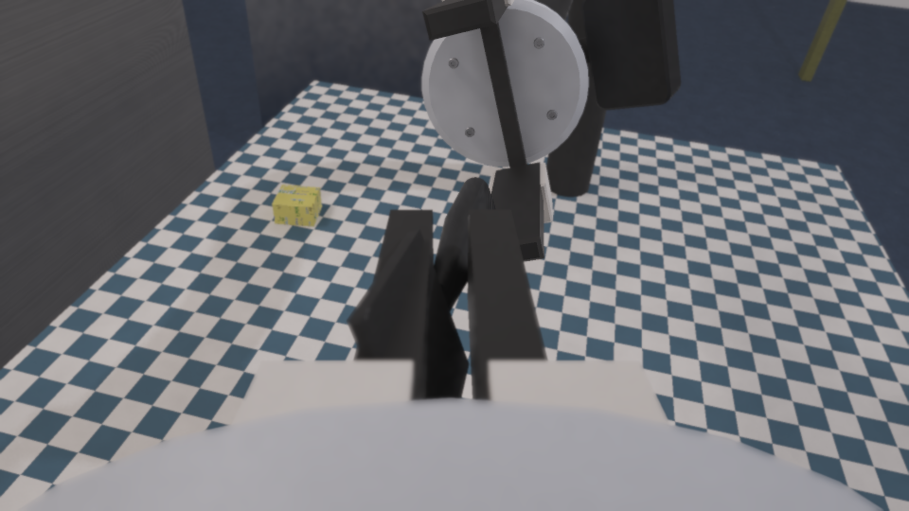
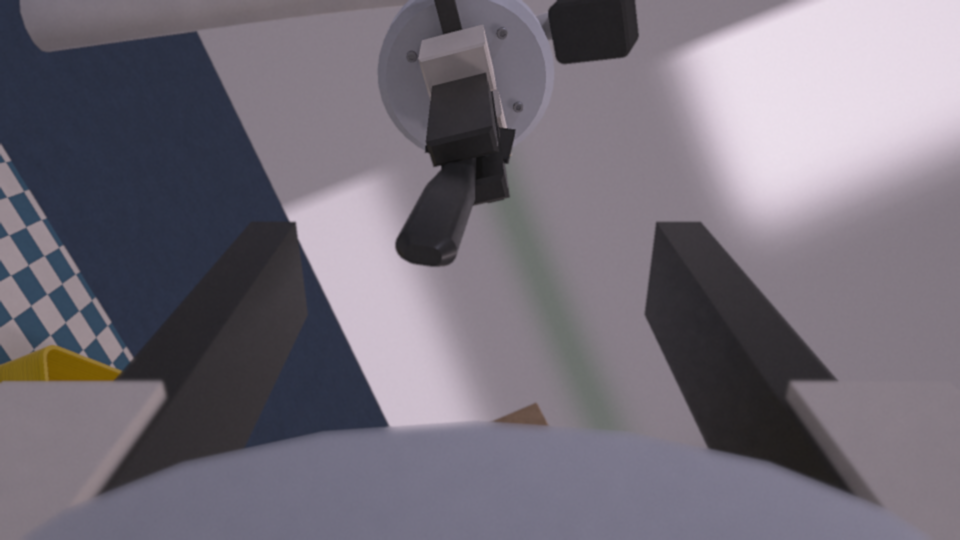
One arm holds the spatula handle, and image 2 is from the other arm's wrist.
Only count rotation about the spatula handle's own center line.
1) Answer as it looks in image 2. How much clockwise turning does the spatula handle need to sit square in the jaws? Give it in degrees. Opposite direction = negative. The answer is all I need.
-19
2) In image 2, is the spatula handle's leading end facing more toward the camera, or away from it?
toward
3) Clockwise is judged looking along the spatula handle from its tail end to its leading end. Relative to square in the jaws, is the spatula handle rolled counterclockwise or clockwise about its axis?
counterclockwise
